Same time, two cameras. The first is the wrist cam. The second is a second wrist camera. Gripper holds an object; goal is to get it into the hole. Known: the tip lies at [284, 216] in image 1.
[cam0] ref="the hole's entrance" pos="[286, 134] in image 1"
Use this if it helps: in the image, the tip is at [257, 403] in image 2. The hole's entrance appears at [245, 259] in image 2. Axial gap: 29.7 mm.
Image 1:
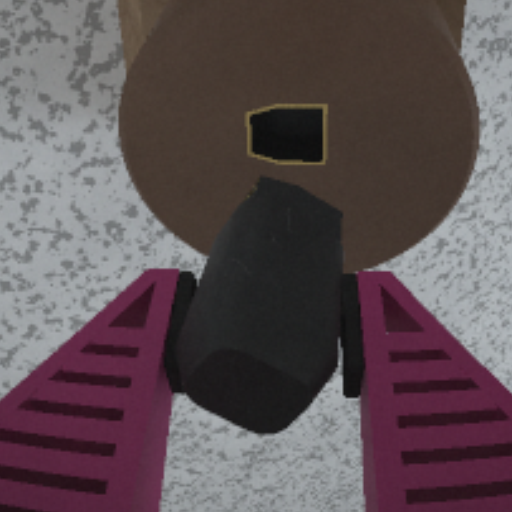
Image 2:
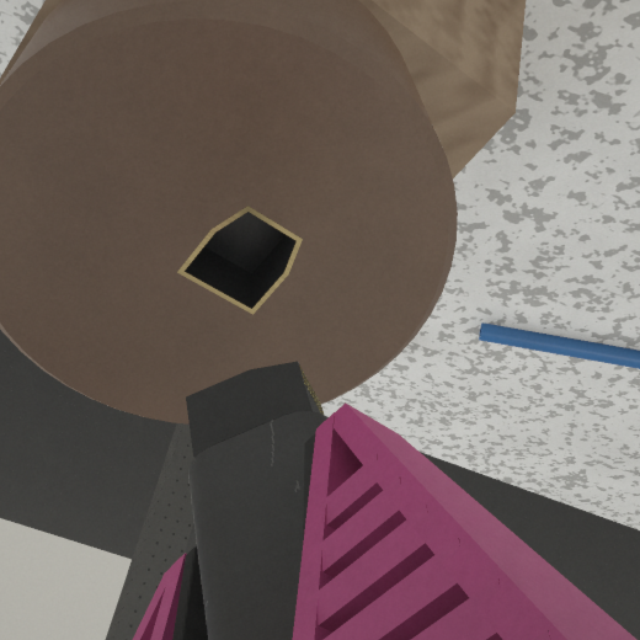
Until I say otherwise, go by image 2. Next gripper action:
Tilt the object's back end 9° to the left and 2° nearer to the camera, pivoting on its tip. Turn it 32° anticlockwise, as seen from its back end. Move the object 1.8 mm to the left and 2.5 mm nearer to the camera. Then slide it straight in.
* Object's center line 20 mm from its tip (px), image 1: [269, 290]
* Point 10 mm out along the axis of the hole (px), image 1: [284, 162]
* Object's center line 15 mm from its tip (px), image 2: [279, 498]
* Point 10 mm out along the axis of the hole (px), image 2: [244, 296]
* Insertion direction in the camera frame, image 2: [-0.06, -0.55, 0.83]
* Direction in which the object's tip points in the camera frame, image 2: [-0.21, -0.58, 0.79]
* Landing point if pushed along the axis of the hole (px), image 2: [256, 272]
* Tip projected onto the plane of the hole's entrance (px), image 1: [291, 122]
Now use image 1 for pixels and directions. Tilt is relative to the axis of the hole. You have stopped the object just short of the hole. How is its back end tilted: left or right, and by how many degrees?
Left, 4°
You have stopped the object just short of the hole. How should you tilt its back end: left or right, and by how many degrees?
Right, 4°
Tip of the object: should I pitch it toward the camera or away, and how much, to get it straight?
Toward, 9°
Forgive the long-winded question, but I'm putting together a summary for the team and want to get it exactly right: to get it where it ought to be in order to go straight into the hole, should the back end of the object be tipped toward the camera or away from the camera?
Away
